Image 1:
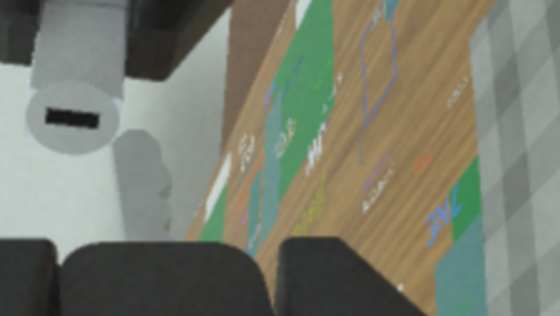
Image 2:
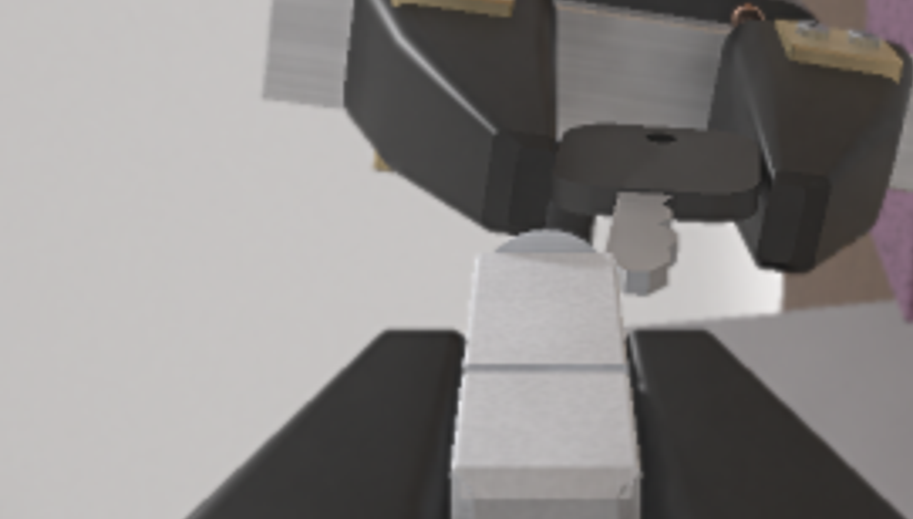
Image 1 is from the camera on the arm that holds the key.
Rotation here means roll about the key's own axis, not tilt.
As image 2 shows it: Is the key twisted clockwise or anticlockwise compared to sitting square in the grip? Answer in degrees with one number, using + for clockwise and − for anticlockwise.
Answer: -7
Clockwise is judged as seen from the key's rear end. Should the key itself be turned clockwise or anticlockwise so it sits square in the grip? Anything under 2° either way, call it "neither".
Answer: anticlockwise
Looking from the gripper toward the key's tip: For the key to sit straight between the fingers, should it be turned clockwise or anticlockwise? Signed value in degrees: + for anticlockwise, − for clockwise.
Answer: 7
